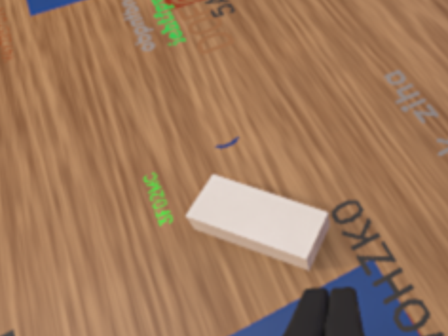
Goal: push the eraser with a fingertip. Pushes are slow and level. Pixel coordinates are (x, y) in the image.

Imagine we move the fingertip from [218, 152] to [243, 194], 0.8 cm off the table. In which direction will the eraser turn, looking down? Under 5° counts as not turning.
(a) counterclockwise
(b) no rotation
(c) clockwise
a
